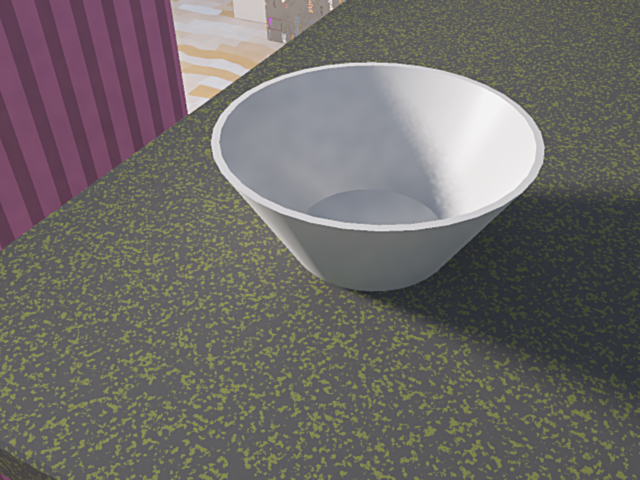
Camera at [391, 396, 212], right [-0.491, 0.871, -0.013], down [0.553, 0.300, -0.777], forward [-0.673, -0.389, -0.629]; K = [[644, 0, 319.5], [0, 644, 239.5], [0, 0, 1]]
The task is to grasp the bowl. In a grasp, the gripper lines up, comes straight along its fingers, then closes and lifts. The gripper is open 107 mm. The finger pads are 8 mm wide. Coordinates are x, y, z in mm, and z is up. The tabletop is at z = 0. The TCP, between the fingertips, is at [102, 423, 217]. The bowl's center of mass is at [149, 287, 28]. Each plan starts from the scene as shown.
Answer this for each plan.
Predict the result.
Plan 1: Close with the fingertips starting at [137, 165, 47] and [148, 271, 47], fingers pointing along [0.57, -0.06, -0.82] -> It swings in the fingers, since they grip too far from its center of mass.
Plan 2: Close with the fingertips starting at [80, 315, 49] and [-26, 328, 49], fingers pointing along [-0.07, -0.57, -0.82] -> A finger hits the bowl on the way in.
